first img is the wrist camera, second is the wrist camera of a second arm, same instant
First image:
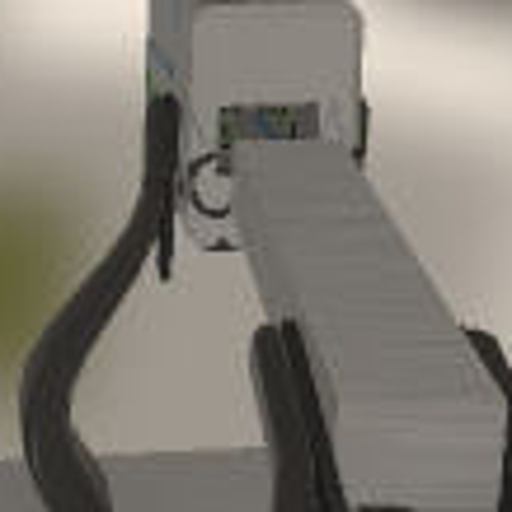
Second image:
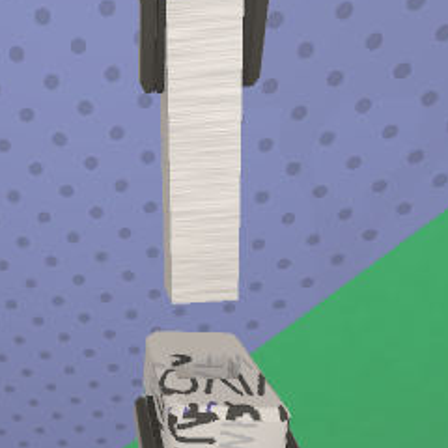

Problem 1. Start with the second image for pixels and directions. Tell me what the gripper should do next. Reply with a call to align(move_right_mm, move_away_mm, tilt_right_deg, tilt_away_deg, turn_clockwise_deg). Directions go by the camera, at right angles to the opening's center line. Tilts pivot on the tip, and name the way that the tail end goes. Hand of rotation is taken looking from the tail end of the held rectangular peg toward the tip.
align(2.9, -0.9, 5, 2, -1)
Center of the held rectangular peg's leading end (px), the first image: (286, 176)
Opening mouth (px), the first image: (268, 140)
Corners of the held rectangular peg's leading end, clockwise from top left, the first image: (233, 139), (342, 140), (338, 212), (230, 211)
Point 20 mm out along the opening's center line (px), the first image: (305, 188)
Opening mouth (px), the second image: (204, 366)
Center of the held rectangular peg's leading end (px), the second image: (199, 293)
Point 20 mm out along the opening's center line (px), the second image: (212, 292)
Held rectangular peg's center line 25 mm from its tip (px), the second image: (199, 193)
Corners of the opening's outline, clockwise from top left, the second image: (168, 354), (229, 355), (244, 379), (177, 377)
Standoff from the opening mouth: 19.1 mm
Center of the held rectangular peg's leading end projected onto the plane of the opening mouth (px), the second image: (192, 362)
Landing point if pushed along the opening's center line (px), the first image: (252, 130)

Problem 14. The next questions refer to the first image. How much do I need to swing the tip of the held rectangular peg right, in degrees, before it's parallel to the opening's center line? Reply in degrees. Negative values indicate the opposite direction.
-5.5
